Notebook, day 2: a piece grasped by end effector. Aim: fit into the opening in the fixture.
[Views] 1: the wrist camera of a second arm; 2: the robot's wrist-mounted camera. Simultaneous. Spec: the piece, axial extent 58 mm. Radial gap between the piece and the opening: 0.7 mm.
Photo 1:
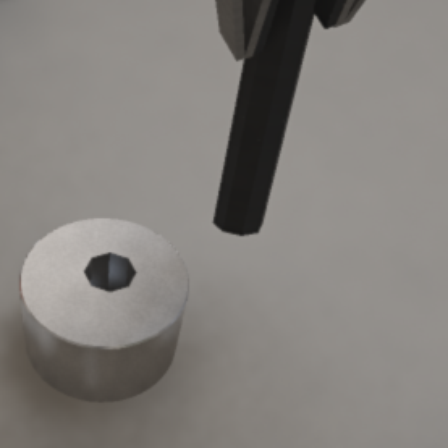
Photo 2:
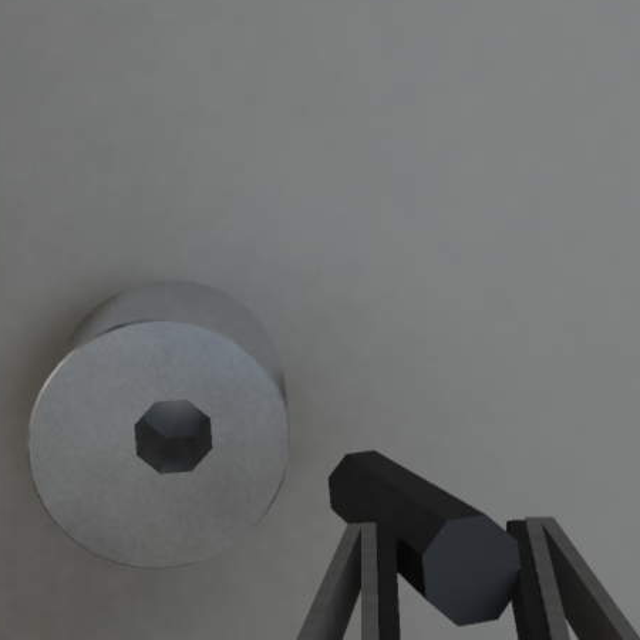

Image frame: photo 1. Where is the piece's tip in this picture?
(237, 223)
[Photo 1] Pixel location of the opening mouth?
(110, 271)
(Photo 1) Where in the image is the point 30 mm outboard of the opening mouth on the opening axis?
(116, 186)
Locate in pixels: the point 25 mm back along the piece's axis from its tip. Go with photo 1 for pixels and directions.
(258, 127)
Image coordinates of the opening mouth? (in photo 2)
(173, 436)
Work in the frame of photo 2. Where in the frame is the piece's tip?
(363, 488)
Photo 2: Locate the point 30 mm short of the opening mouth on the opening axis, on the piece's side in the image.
(160, 515)
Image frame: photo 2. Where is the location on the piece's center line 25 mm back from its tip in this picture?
(401, 516)
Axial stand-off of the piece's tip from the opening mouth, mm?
13.0 mm
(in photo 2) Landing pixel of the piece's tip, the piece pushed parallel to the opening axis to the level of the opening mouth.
(355, 456)
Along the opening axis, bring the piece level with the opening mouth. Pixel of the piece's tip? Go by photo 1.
(227, 257)
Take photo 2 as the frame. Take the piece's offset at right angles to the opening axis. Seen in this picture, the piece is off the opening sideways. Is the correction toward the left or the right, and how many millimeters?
Toward the left, 32.2 mm
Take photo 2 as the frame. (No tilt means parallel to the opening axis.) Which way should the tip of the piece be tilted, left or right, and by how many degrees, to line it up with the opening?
Right, 7 degrees
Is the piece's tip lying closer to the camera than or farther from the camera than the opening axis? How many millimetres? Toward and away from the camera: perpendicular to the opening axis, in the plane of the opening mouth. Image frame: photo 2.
6.5 mm farther
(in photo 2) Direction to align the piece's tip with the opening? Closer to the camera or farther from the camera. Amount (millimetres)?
6.5 mm closer
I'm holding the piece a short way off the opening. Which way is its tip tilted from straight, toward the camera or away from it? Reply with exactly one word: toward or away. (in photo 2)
away
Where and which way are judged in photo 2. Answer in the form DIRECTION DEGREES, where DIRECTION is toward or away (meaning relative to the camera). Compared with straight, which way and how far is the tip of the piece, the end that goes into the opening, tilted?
away 15
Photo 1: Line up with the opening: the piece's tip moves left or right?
left
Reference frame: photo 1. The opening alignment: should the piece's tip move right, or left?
left
